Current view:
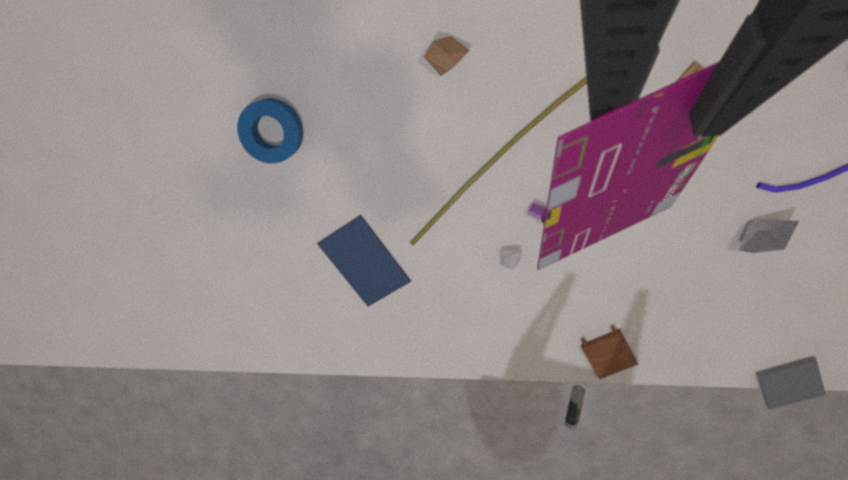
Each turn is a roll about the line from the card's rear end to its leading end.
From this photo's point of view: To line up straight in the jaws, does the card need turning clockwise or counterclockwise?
clockwise
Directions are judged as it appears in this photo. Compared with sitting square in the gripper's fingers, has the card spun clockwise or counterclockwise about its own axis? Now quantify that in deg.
counterclockwise, 24°
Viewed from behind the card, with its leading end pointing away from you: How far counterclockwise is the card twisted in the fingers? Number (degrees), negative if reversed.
24
